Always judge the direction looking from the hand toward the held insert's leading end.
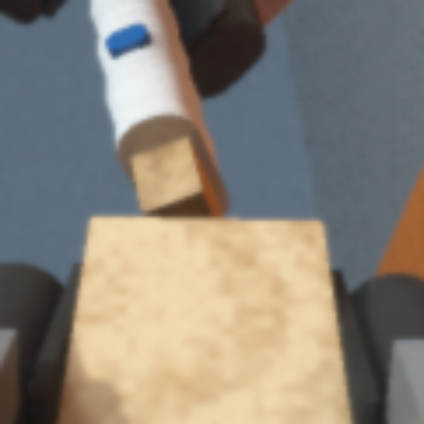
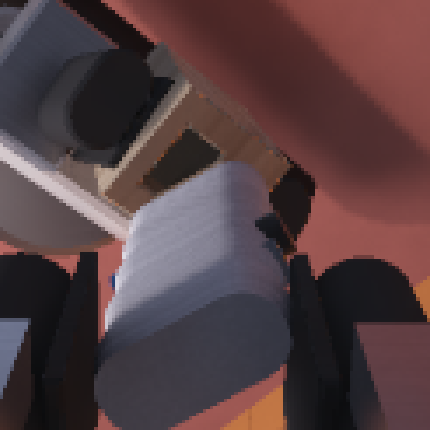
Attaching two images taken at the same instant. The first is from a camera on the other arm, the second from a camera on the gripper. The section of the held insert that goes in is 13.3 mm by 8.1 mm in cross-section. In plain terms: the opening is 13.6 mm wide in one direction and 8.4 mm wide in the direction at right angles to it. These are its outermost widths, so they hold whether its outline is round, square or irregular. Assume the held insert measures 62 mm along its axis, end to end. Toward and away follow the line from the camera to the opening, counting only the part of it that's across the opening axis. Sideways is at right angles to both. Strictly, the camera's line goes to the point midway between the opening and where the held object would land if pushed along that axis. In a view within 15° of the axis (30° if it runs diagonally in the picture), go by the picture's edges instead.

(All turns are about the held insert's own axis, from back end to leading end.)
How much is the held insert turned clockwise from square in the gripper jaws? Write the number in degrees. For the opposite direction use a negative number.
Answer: -31
